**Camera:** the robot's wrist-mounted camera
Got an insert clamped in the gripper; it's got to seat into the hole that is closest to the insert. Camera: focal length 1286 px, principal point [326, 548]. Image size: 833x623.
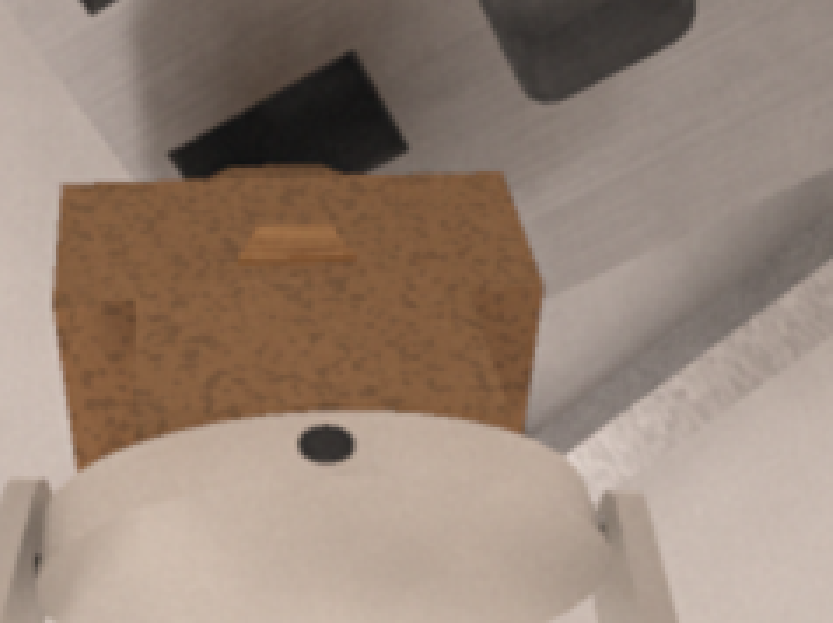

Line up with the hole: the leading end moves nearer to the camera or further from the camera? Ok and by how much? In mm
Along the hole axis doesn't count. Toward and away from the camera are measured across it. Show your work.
Leading end at [275, 186], hole at [288, 152]
Gap along the axis ≈ 2.2 mm
Pushed straight in, it lands at [275, 179]
Its miss has a component of 27.3 px further from the camera
Scale that way ≈ 6.12 px/mm
Offset = 27.3 / 6.12 = 4.5 mm
Answer: Nearer, 4.5 mm
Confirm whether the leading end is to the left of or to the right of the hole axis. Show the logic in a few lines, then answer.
Leading end at [275, 186], hole at [288, 152]
Gap along the axis ≈ 2.2 mm
Pushed straight in, it lands at [275, 179]
Its miss has a component of 12.5 px to the left
Scale that way ≈ 6.63 px/mm
Offset = 12.5 / 6.63 = 1.9 mm
Answer: Left
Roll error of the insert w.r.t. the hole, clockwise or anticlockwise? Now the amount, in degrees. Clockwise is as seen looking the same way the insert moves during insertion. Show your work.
Across its leading end, its midline runs from [231, 187] to [318, 184]
Matched to the hole, that would run from [238, 207] to [312, 164]
So it's rolled about 30° clockwise
Answer: Clockwise, 30°
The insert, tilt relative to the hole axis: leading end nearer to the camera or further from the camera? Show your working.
If it were straight, the insert would be seen about 28° from end-on
It's seen about 26° from end-on
Its tail end leans 28 - 26 = 2° nearer to the camera, so its leading end points further from the camera
Answer: Further
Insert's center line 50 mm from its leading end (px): [300, 371]
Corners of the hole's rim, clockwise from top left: [175, 156], [351, 57], [402, 148], [232, 237]
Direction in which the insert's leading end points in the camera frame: [-0.09, -0.66, 0.74]
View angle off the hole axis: 27°
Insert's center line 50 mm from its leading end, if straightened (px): [268, 386]
